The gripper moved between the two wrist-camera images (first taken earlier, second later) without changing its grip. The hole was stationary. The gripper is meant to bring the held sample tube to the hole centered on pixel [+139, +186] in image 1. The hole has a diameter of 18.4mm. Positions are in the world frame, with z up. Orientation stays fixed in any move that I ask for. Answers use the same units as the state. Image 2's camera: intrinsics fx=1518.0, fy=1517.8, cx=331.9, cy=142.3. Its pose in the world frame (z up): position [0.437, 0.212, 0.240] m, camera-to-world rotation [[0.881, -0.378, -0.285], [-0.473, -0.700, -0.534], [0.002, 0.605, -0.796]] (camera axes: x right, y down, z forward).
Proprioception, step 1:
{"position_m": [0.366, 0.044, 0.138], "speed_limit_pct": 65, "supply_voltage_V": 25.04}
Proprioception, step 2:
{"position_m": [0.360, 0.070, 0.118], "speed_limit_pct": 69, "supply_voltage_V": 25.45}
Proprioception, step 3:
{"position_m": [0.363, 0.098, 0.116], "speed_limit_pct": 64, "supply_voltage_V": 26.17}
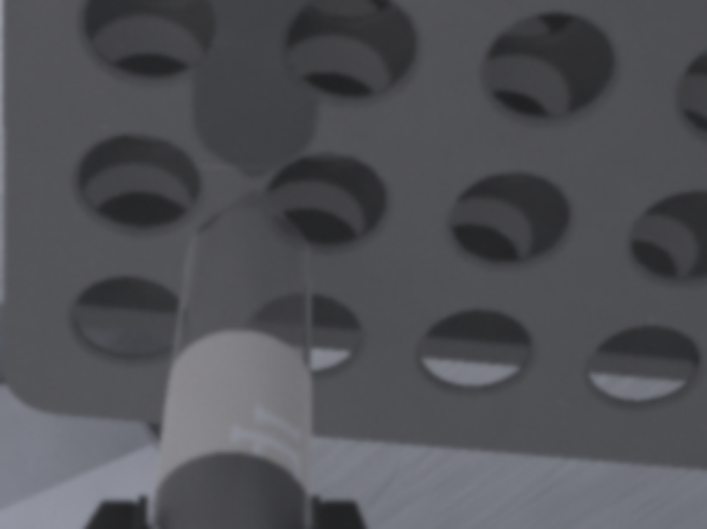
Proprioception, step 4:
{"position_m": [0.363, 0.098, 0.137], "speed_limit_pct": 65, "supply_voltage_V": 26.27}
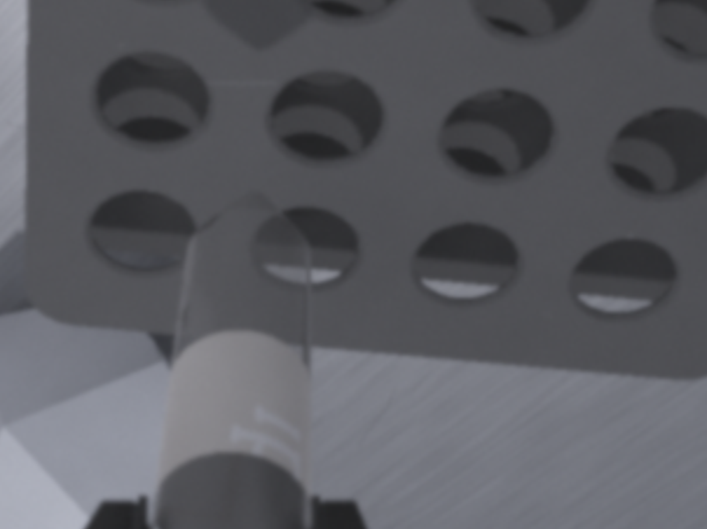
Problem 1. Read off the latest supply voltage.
26.27 V

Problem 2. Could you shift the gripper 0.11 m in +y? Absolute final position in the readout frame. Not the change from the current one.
[0.363, 0.208, 0.137]
